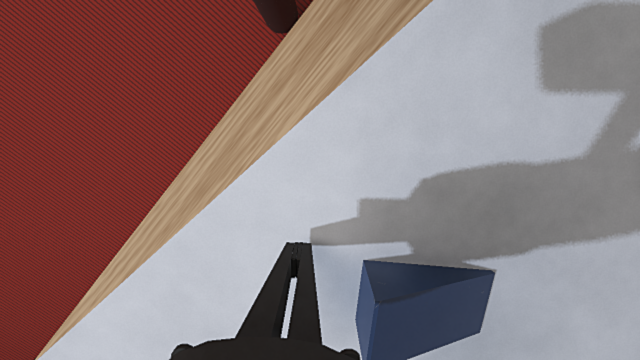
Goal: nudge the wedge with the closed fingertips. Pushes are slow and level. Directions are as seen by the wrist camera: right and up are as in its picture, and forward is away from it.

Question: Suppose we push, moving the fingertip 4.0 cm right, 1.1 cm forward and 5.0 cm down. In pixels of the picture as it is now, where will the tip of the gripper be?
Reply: [371, 334]

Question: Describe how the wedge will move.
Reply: It slides, and turns counterclockwise by about 20° (seen from above).
